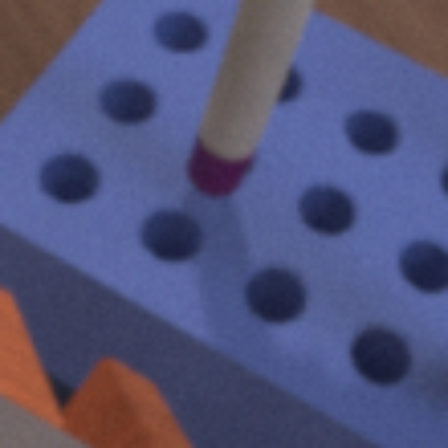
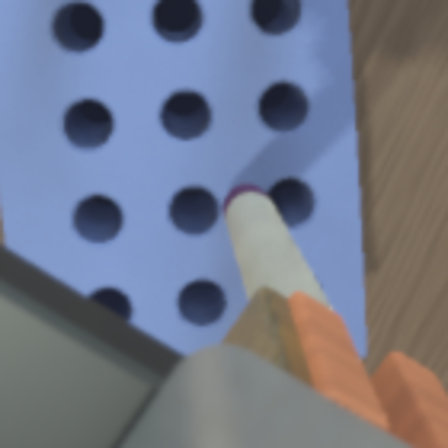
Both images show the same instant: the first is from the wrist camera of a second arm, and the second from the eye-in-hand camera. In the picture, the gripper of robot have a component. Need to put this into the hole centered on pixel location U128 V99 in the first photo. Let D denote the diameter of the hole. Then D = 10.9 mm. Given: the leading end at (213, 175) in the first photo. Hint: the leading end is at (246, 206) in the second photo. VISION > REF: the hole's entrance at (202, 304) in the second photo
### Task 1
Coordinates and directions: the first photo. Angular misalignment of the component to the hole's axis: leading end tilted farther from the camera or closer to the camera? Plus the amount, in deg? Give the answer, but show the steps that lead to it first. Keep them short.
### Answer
If it were straight, the component would be seen about 36° from end-on
It's seen about 36° from end-on
Its rear end leans 36 - 36 = 0°
Answer: 0°

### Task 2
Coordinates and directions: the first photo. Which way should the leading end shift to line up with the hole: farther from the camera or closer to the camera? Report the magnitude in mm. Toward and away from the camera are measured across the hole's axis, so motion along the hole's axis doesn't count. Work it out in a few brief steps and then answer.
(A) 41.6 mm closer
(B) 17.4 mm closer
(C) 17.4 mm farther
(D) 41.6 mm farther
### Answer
The first photo: leading end at (213, 175), hole at (128, 99)
The second photo: leading end at (246, 206), hole at (202, 304)
Let g be the gap along the axis, d the offset away from the first photo's camera, and s the offset to the right in the first photo
s ≈ 18.1 mm
In the first photo it looks -10.2 mm out along the axis: 0.63 g + 0.78 d - 0.05 s = -10.2
In the second photo it looks 11.5 mm across the axis (right is positive): -0.96 d - 0.29 s = 11.5
Solving: g = 6.8 mm, d = -17.4 mm
Answer: C

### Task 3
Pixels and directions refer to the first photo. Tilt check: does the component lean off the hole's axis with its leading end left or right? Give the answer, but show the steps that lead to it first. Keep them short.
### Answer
Leading end at (213, 175)
30 mm back along its center line: (252, 68)
If it were straight, that would be at (245, 64)
The difference has a component of 7.8 px right
At about 6.45 px/mm, that's 7.8 / 6.45 = 1.2 mm
Its rear end leans asin(1.2 / 30) = 2° that way, so its leading end points left
Answer: Left
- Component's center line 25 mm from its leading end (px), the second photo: (256, 229)
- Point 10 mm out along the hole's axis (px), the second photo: (203, 318)
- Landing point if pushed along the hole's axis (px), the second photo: (244, 199)
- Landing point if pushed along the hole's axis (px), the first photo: (206, 197)

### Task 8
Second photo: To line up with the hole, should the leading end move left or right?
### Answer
Left

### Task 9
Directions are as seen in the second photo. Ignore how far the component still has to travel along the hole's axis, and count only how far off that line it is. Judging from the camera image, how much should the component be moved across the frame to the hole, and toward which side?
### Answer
13.5 mm toward the left
